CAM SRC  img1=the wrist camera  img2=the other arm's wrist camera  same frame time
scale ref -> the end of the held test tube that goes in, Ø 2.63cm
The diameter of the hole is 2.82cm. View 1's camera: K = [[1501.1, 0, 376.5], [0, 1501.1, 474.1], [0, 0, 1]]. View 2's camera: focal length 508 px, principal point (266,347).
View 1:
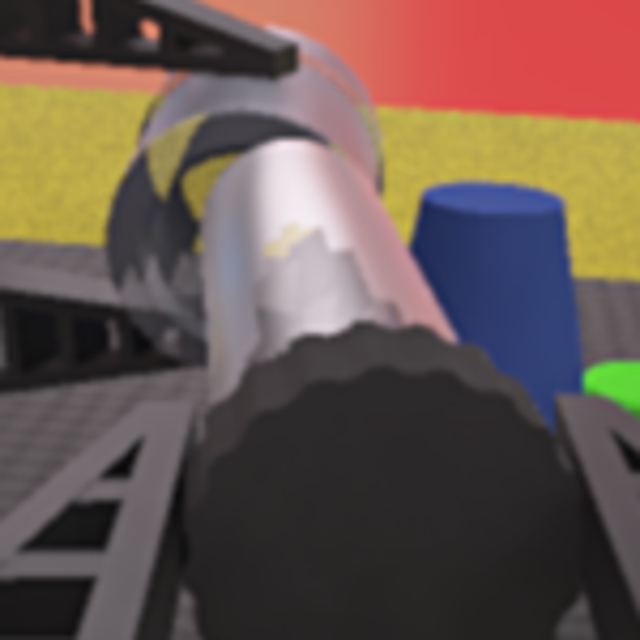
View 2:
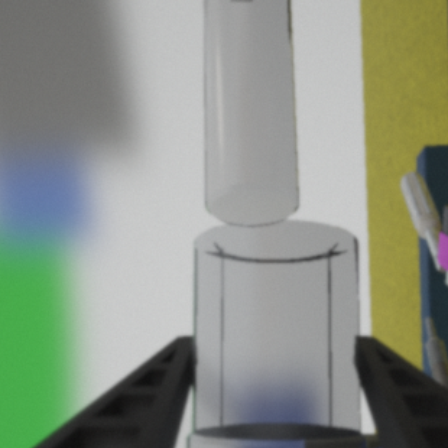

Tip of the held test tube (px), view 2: (252,209)
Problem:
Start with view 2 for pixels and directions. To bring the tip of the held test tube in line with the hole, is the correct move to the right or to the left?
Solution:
Right
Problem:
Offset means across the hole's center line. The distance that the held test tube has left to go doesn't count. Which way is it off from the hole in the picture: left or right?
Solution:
Left
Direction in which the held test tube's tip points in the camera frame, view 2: [0.03, 0.99, -0.17]
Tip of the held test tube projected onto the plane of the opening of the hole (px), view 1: (294,208)
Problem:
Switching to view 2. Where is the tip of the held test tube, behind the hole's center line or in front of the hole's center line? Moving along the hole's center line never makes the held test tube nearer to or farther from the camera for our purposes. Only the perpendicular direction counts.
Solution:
Behind
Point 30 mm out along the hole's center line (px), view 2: (275,133)
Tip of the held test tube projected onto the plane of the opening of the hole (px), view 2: (252,252)
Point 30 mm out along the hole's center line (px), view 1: (231,314)
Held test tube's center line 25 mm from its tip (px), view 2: (250,127)
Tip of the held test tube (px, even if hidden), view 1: (292,230)
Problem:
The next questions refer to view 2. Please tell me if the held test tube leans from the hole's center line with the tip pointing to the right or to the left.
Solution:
Right
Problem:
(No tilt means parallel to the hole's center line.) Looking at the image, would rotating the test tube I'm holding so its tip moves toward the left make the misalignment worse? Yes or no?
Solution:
No
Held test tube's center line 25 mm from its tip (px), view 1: (306,279)
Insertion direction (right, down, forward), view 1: [-0.02, -0.42, 0.91]
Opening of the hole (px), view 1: (244,250)
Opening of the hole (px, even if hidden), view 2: (275,244)
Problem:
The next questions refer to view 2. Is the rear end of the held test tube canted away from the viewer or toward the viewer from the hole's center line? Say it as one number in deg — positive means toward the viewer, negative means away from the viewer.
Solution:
-6
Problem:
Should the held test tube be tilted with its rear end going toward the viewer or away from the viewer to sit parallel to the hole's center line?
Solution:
Toward
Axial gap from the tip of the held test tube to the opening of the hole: 12.1 mm
